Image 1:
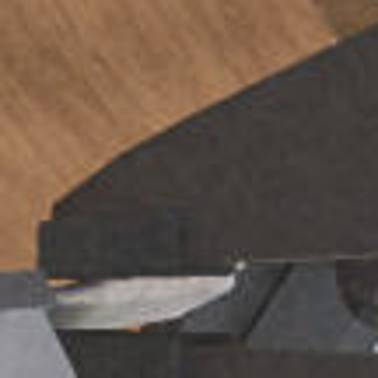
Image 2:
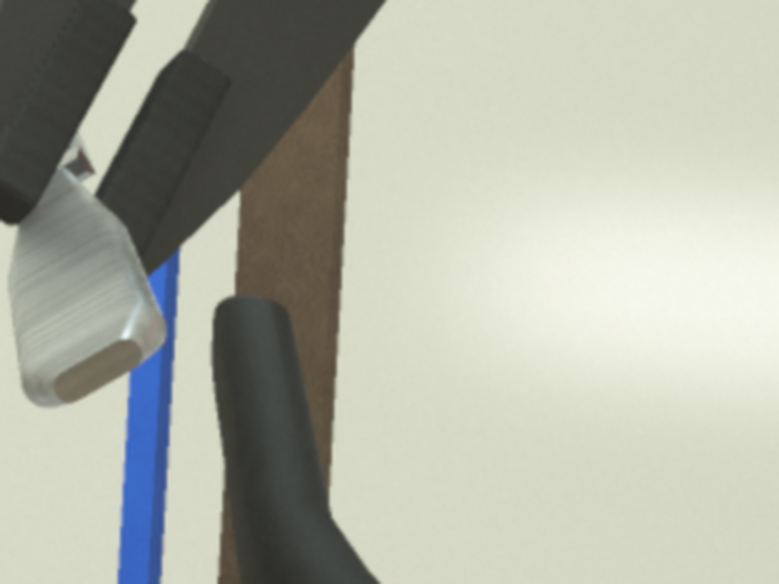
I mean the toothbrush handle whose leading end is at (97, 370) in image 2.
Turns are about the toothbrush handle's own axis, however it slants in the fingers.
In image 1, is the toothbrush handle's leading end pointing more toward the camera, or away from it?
away

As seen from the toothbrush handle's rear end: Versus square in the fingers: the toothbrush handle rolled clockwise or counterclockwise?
counterclockwise
